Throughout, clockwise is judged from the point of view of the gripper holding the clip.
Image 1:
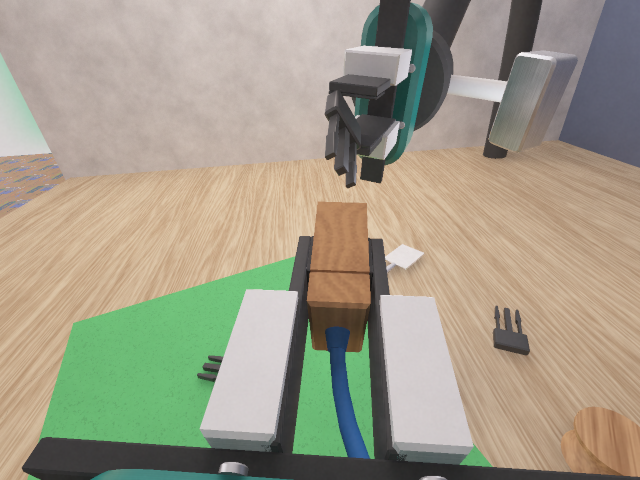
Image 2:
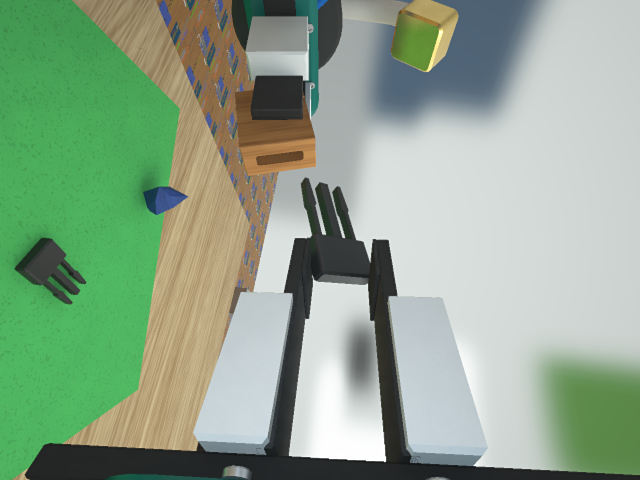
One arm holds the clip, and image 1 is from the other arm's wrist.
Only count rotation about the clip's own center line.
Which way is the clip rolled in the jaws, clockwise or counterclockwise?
Clockwise
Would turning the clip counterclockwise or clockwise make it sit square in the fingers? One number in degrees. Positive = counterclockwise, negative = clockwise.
33
